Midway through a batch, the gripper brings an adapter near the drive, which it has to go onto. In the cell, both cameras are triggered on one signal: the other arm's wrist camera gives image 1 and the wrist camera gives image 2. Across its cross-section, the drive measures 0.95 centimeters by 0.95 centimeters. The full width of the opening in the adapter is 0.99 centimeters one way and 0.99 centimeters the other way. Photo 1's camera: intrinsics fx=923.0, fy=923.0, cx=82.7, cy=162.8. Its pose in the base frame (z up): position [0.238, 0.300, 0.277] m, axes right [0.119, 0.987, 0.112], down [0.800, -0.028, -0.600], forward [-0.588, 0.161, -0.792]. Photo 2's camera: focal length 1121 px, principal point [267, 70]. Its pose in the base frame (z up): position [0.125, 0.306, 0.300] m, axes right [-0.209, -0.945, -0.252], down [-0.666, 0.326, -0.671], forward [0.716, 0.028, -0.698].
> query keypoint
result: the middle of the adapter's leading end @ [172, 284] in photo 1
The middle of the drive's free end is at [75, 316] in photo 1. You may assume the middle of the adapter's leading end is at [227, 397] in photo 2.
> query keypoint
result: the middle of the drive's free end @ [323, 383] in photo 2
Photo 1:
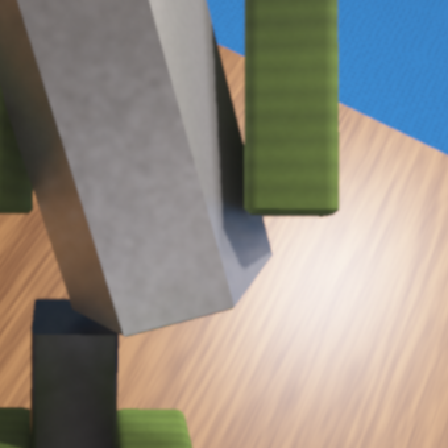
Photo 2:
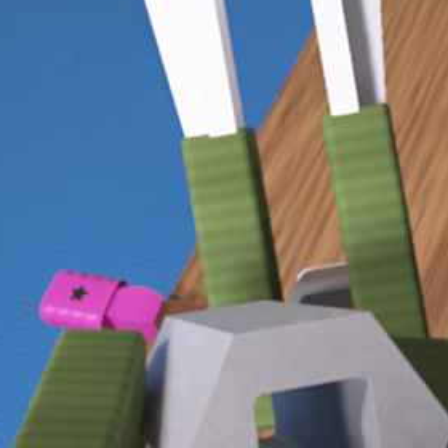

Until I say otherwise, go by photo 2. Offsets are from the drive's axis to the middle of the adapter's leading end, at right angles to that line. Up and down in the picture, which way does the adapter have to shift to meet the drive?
Up
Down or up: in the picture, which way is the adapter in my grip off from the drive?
down
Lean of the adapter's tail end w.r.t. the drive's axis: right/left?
right
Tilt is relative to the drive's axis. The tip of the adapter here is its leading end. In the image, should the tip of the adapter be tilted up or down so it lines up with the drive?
up
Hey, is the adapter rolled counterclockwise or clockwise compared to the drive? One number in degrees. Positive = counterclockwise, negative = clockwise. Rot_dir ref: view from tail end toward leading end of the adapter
-1
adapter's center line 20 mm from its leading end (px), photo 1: [121, 113]
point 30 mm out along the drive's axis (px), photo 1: [78, 47]
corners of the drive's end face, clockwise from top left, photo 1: [34, 298], [116, 299], [119, 335], [30, 334]
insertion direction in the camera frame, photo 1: [-0.02, 0.97, 0.26]
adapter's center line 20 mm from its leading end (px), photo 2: [269, 420]
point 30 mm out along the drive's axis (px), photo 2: [316, 437]
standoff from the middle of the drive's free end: 4.2 mm
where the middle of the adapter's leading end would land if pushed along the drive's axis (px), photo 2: [231, 391]
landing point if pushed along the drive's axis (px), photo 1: [170, 320]
